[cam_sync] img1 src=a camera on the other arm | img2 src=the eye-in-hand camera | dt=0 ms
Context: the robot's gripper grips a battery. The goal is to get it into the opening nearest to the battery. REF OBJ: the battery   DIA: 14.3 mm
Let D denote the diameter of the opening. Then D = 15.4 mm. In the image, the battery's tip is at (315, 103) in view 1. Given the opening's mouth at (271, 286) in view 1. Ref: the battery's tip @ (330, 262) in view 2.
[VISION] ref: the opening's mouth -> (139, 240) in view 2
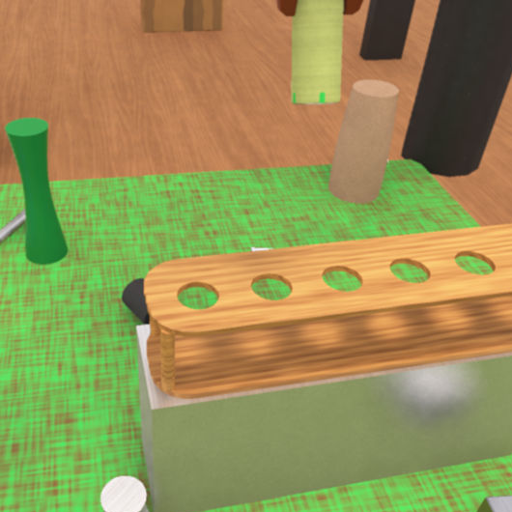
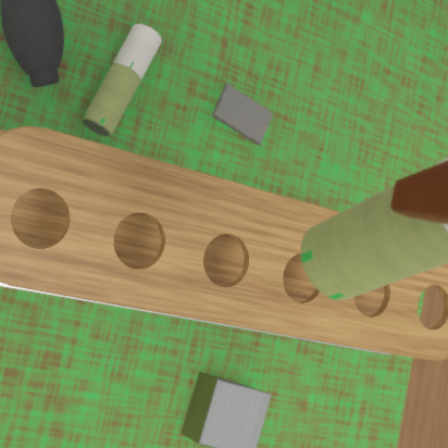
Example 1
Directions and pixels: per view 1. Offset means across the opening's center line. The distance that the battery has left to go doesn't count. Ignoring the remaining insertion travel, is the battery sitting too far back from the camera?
Yes.
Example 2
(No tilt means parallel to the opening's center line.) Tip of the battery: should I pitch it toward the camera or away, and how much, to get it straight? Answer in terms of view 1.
Away, 19°
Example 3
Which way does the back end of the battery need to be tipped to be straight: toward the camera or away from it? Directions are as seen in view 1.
The back end needs to be tipped toward the camera.
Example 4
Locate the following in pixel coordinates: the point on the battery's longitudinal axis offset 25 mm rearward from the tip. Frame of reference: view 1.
(317, 12)
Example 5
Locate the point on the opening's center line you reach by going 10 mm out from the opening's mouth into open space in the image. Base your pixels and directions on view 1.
(274, 265)
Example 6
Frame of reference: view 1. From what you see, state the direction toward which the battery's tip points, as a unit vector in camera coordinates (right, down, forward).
[0.04, 0.95, 0.30]
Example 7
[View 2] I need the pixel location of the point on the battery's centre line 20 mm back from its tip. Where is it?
(417, 224)
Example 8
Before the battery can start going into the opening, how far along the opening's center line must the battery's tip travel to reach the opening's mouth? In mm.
71.7 mm
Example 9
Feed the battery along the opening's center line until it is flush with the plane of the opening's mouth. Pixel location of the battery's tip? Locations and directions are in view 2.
(157, 247)
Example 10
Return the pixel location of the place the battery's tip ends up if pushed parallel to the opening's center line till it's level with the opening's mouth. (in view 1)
(286, 286)
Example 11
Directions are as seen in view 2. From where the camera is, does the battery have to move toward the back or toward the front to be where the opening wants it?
front
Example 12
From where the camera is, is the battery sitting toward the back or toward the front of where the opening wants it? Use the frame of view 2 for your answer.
back
